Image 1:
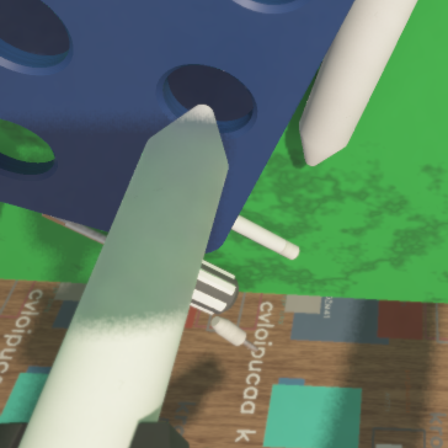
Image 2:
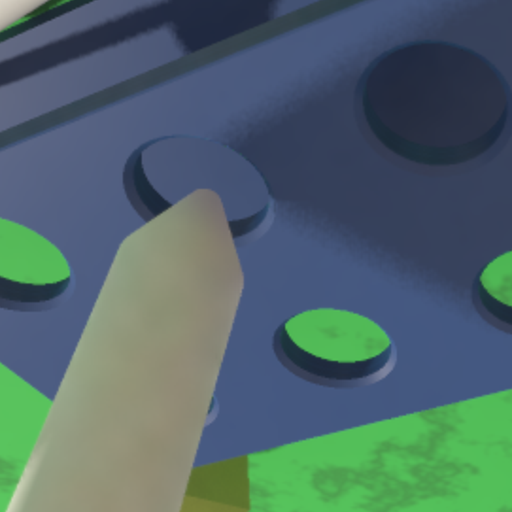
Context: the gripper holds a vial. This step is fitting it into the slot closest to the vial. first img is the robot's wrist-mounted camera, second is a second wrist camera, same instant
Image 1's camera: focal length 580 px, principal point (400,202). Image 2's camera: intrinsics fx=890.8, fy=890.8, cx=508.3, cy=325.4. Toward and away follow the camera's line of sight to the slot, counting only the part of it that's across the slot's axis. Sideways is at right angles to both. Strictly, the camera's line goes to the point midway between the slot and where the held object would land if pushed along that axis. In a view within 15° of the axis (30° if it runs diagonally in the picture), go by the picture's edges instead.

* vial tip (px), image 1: (203,111)
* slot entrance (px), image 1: (207,104)
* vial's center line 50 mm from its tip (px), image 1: (148,270)
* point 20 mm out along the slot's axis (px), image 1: (188,159)
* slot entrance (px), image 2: (200,196)
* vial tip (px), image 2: (206,199)
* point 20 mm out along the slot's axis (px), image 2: (171,277)
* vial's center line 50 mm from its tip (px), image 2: (122,437)
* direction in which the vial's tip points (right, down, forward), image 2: [0.01, -0.75, 0.66]
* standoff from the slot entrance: 1 mm
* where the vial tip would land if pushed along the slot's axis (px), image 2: (208,194)
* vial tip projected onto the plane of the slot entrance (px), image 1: (205,108)
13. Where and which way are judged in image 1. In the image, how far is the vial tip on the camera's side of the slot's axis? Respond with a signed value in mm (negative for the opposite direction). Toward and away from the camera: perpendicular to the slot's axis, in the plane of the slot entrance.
-2
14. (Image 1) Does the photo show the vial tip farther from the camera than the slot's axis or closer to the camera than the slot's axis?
farther
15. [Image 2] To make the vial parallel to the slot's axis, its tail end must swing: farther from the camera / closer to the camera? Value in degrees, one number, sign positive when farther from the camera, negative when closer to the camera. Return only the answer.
0.0
